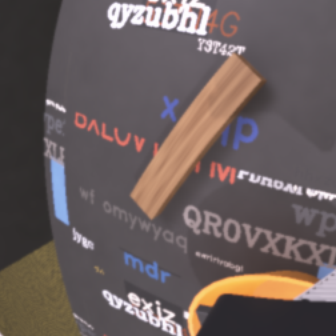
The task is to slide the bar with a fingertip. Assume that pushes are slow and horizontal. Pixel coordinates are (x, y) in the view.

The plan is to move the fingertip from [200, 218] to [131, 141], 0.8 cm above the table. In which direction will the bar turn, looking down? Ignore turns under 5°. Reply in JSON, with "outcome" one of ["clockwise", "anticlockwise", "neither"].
{"outcome": "clockwise"}
